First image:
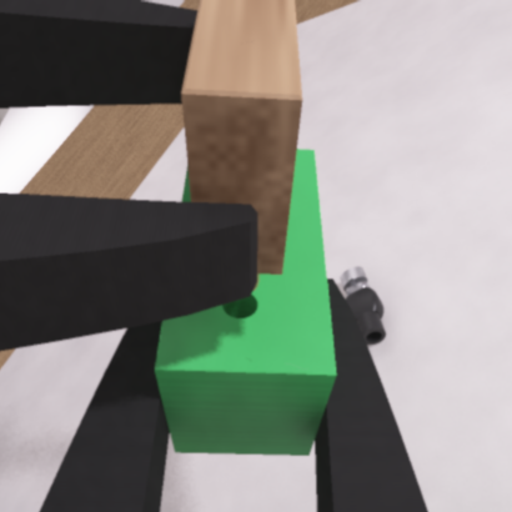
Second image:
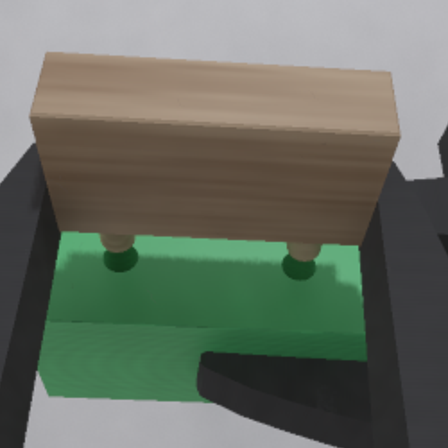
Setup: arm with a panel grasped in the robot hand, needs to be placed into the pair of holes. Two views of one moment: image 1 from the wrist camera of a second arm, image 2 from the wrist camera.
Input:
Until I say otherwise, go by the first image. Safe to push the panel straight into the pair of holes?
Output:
Yes. It's lined up and straight, so guide it straight in.
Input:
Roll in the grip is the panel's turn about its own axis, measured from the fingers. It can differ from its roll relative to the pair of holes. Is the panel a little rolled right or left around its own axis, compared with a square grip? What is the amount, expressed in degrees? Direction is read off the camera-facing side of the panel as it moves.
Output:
0.0 degrees
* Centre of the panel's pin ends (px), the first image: (243, 218)
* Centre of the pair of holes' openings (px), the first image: (242, 241)
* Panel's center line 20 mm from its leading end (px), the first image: (245, 132)
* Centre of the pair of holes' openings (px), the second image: (210, 261)
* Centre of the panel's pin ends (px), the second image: (211, 244)
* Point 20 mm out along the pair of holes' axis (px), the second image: (213, 202)
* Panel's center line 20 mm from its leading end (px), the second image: (214, 180)
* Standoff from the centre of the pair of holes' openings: 6.5 mm
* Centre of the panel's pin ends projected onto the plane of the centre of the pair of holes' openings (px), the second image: (210, 261)
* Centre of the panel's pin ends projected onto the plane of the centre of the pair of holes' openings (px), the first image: (243, 241)
